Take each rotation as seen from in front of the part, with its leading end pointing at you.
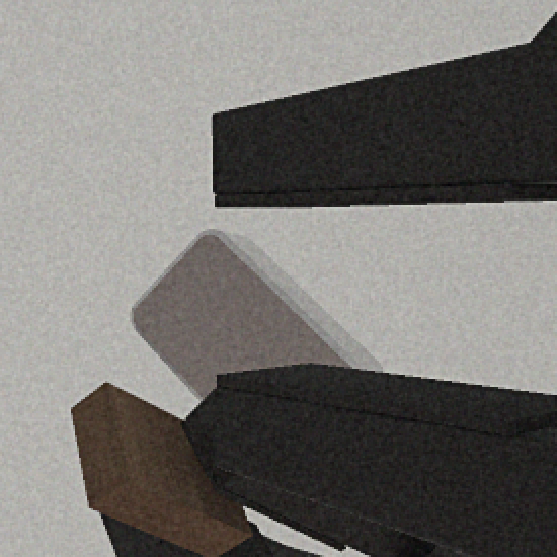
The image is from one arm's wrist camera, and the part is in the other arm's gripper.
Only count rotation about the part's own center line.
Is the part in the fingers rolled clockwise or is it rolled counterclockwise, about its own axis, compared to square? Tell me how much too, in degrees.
clockwise, 11°
